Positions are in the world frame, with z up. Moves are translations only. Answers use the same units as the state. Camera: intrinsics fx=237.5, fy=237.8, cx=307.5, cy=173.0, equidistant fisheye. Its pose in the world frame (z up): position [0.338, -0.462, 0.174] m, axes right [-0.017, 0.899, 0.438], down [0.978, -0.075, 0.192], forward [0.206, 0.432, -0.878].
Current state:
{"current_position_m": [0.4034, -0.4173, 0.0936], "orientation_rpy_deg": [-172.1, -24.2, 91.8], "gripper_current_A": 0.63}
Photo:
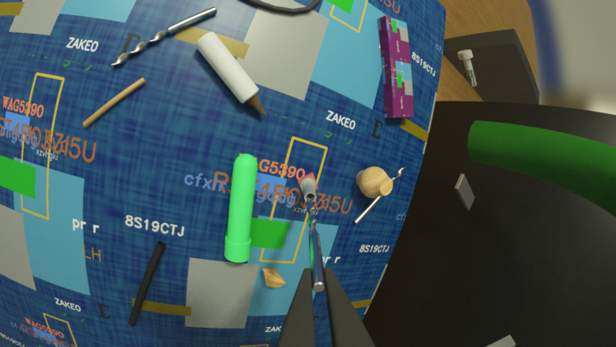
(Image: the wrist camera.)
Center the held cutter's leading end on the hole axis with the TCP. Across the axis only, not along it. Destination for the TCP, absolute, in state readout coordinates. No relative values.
[0.4033, -0.4172, 0.0936]

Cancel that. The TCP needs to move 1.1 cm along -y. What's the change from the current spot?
[0.0000, -0.0110, 0.0000]
